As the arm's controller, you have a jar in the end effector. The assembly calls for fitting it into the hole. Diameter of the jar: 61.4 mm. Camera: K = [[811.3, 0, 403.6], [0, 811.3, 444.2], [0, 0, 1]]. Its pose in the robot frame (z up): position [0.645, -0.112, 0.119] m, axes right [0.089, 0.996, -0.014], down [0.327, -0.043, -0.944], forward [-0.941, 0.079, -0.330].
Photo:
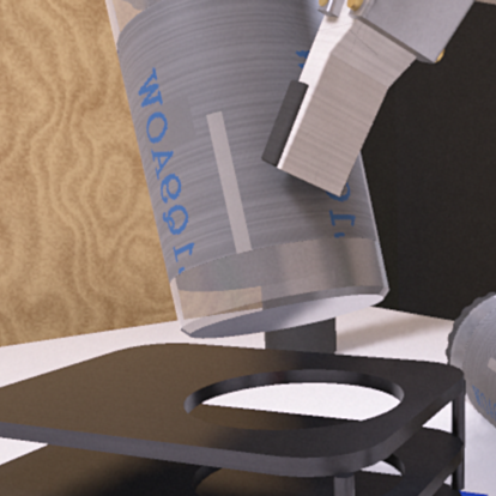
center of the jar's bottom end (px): (287, 317)
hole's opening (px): (295, 396)
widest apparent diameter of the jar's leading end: 197 px
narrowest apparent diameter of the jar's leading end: 22 px
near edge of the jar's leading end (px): (281, 306)
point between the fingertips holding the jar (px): (243, 149)
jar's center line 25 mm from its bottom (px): (269, 233)
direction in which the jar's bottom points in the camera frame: [0.21, 0.98, 0.07]
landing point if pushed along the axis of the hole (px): (292, 394)
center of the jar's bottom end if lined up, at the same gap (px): (290, 318)
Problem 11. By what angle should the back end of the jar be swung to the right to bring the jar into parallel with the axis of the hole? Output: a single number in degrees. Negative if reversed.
9
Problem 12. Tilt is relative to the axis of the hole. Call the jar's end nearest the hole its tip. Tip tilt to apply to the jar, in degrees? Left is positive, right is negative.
+9°
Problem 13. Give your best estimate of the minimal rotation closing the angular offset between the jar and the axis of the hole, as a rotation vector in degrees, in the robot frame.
[-10, 16, 0]
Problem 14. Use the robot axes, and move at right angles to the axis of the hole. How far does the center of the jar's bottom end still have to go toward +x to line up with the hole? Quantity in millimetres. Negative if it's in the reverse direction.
1.3
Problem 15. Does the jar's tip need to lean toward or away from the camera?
It needs to lean away from the camera.
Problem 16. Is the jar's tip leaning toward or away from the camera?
It's leaning toward the camera.
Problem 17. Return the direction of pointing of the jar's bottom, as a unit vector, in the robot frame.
[0.27, 0.17, -0.95]
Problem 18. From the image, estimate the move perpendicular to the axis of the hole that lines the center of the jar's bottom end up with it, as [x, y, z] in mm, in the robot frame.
[1.3, 0.9, 0.0]
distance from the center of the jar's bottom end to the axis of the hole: 1.6 mm
